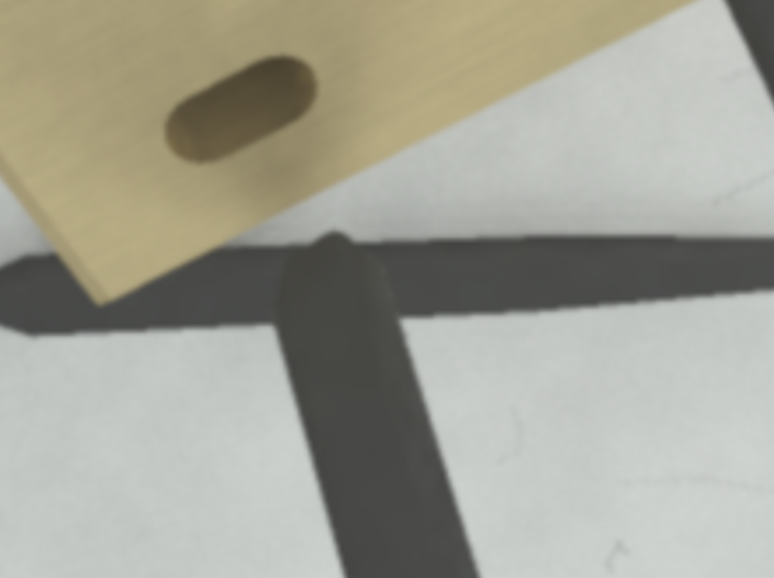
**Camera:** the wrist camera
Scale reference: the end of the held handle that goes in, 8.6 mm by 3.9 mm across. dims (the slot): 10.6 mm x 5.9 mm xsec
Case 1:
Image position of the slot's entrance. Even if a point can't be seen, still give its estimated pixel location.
(241, 110)
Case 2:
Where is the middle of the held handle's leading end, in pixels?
(316, 255)
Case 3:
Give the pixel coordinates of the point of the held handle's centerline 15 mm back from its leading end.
(364, 417)
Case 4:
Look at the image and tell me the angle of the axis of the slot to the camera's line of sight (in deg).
46
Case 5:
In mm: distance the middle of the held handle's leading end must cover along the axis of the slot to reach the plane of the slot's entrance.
4 mm
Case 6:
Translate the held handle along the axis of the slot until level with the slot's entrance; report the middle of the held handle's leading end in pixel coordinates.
(301, 216)
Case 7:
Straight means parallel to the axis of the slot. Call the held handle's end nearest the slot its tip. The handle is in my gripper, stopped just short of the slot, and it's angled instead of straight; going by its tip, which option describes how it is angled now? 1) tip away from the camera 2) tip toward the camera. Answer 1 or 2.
1
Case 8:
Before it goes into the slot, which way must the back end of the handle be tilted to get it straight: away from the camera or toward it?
The back end must be tilted 6° away from the camera.
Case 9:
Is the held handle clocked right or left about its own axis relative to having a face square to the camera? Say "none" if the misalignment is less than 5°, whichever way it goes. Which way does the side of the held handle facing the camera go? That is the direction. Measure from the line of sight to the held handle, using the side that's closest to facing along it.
Left
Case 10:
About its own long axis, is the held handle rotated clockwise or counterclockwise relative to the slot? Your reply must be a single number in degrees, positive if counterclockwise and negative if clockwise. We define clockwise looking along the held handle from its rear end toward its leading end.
10
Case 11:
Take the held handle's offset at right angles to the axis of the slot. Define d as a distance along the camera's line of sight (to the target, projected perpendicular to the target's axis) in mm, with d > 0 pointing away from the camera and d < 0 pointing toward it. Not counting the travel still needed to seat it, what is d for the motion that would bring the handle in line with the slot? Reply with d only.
-11
